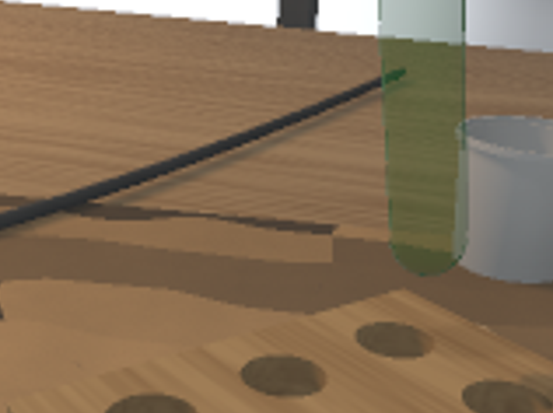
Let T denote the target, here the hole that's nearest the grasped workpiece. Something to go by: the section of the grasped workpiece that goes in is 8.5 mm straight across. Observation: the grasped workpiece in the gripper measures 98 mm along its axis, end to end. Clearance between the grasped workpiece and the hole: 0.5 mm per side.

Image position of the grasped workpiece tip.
(429, 273)
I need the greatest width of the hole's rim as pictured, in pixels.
81 px
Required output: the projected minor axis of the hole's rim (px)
35 px
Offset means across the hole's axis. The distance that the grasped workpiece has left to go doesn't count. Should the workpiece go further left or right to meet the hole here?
left
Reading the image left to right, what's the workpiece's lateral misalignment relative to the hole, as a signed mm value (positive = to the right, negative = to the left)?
+2.7 mm
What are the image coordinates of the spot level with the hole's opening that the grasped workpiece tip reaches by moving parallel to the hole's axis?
(418, 342)
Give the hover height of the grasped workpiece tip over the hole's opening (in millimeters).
8.8 mm
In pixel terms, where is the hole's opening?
(394, 339)
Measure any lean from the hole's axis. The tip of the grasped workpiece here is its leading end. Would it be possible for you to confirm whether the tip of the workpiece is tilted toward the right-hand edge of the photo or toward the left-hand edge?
It is tilted toward the right-hand edge.
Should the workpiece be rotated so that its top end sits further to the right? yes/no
yes
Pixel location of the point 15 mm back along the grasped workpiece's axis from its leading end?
(425, 140)
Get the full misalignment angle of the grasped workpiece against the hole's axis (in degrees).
11°
